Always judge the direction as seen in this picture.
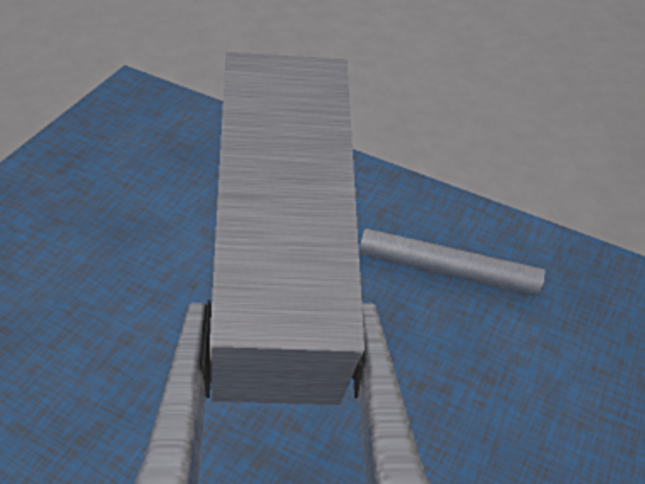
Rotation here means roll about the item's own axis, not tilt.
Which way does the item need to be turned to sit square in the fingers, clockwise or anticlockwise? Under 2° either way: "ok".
anticlockwise
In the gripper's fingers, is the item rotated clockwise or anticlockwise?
clockwise
